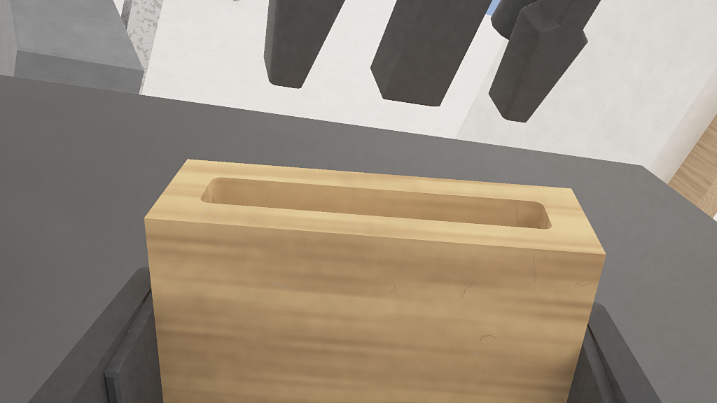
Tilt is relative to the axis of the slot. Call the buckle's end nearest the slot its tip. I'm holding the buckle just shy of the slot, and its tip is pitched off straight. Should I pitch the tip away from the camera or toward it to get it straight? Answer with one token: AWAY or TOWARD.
TOWARD
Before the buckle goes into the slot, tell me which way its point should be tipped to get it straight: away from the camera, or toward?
Toward
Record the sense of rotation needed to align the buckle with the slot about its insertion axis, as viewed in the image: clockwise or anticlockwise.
clockwise
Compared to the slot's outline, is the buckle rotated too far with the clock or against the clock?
against
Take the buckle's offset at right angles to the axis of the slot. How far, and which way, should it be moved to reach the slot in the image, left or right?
2 mm left
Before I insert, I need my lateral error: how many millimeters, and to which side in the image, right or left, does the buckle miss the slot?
2 mm, right
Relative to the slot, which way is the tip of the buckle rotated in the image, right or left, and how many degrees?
Left, 16 degrees
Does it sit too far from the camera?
Yes.
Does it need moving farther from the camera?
No.
